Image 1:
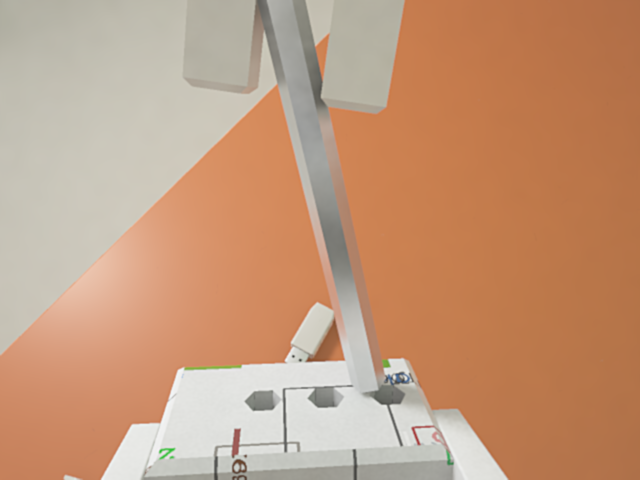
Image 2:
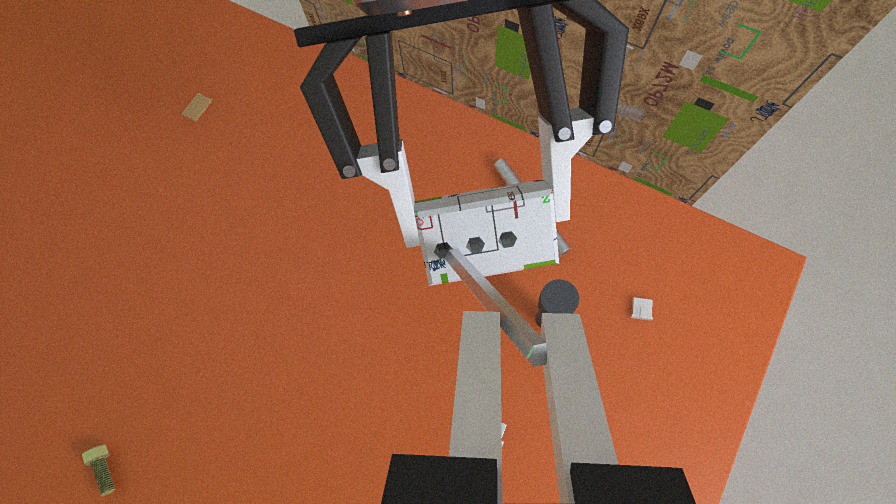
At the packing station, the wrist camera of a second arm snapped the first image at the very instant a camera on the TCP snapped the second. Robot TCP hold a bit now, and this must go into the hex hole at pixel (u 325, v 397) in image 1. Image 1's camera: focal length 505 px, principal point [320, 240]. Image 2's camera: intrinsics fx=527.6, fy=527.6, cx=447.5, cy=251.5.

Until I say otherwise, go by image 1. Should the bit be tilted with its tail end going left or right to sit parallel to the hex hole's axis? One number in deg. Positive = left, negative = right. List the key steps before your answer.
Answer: Tip at [368, 383]
50 mm back along its center line: [317, 159]
If it were straight, that would be at [379, 148]
The difference has a component of 61.2 px left
At about 5.55 px/mm, that's 61.2 / 5.55 = 11.0 mm
Its tail end leans asin(11.0 / 50) = 13° that way, so its tip points right
=> -13
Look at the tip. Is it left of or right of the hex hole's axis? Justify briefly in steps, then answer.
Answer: Tip at [368, 383], hex hole at [325, 397]
Gap along the axis ≈ 1.1 mm
Pushed straight in, it lands at [368, 387]
Its miss has a component of 42.5 px right
Scale that way ≈ 4.73 px/mm
Offset = 42.5 / 4.73 = 9.0 mm
=> right
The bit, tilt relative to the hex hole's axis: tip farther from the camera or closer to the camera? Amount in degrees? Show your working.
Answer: If it were straight, the bit would be seen about 56° from end-on
It's seen about 52° from end-on
Its tail end leans 56 - 52 = 4° closer to the camera, so its tip points farther from the camera
=> 4° farther
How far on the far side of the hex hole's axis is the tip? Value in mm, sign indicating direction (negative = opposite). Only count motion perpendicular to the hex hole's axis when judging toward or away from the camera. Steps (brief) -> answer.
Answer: Image 1: tip at [368, 383], hex hole at [325, 397]
Image 2: tip at [453, 256], hex hole at [475, 245]
Let g be the gap along the axis, d the offset away from image 1's camera, and s the offset to the right in image 1
s ≈ 9.0 mm
In image 1 it looks 3.1 mm out along the axis: 0.81 g + 0.58 d - 0.03 s = 3.1
In image 2 it looks 2.3 mm out along the axis: 0.4 g + 0.89 d - 0.21 s = 2.3
Solving: g = 1.2 mm, d = 4.2 mm
=> 4.2
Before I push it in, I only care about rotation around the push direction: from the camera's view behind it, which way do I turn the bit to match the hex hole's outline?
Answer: Counterclockwise
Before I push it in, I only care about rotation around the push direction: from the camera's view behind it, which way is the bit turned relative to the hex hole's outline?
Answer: Clockwise
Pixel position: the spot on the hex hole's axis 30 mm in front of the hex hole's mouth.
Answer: [327, 263]
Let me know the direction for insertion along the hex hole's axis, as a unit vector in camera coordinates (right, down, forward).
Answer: [-0.01, 0.95, 0.32]
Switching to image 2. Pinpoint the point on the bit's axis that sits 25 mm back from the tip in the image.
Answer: [472, 278]
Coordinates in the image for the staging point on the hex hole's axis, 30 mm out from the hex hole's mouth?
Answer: [483, 278]
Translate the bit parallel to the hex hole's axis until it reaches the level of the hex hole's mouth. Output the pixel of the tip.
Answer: [453, 255]
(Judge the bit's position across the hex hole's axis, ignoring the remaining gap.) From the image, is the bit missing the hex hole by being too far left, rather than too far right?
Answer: Yes
